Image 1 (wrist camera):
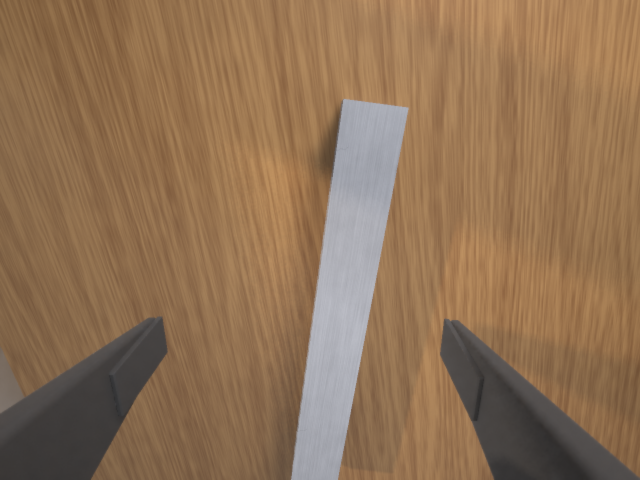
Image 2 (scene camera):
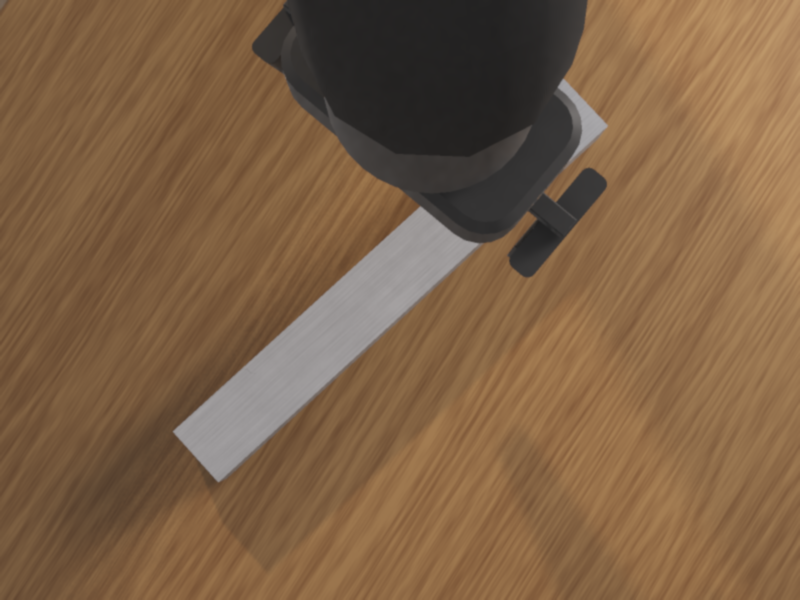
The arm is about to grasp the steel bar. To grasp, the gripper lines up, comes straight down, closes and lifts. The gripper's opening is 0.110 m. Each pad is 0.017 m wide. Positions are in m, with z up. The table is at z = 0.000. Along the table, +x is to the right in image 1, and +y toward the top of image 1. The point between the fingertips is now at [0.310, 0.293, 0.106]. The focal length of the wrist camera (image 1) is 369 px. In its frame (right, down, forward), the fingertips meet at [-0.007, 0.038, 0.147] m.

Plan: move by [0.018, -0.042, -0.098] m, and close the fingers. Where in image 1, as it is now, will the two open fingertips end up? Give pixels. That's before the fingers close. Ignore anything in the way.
[259, 308] and [419, 310]

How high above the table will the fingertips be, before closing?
0.008 m

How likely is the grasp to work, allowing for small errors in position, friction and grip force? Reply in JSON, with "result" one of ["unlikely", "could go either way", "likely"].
{"result": "could go either way"}
